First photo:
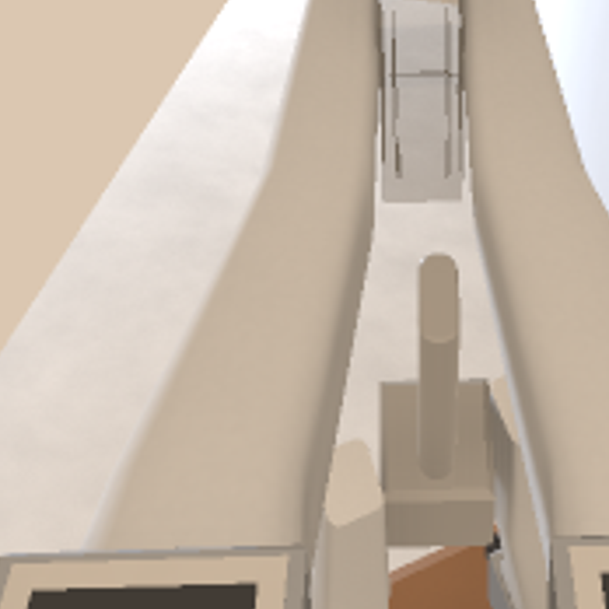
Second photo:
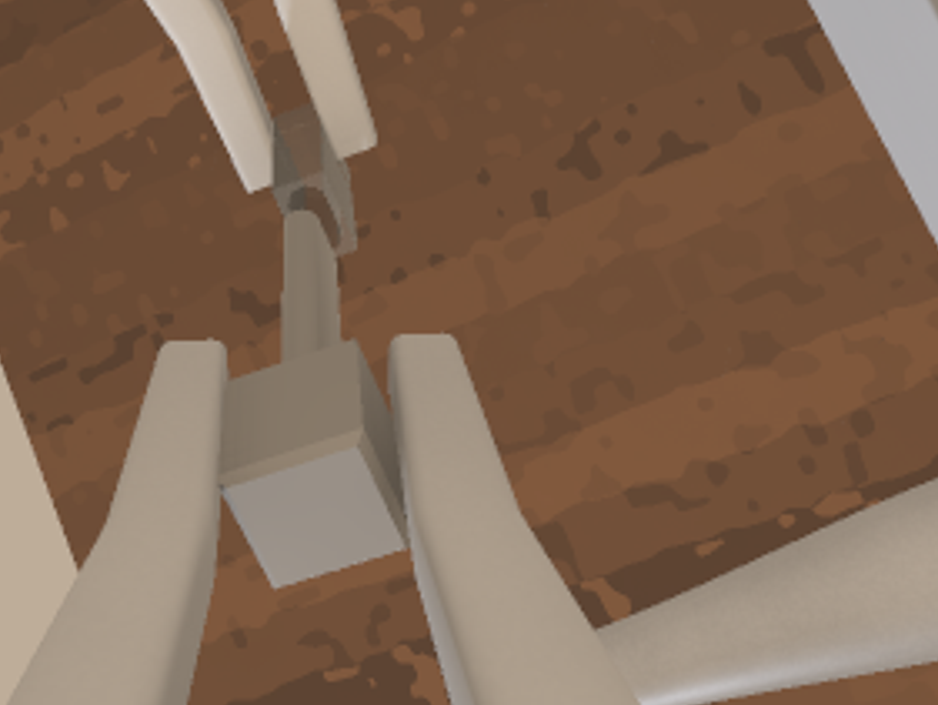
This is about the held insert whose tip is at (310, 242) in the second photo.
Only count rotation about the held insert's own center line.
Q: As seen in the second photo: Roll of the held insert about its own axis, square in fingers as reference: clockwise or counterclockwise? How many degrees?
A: counterclockwise, 20°
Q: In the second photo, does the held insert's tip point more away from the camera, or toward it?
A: away
